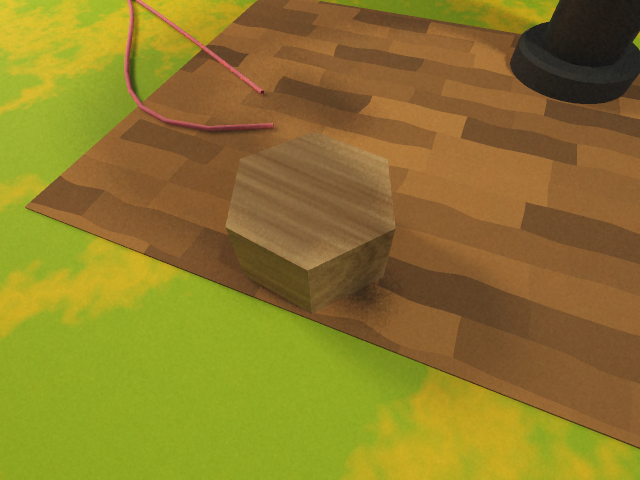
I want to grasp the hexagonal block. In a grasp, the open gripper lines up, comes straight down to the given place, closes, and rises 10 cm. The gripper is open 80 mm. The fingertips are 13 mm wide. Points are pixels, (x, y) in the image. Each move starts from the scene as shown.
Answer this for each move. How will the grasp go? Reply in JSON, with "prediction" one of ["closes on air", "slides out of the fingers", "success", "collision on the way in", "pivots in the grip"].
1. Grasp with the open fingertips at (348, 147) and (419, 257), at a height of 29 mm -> {"prediction": "slides out of the fingers"}
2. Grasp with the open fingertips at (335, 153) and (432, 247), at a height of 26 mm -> {"prediction": "slides out of the fingers"}
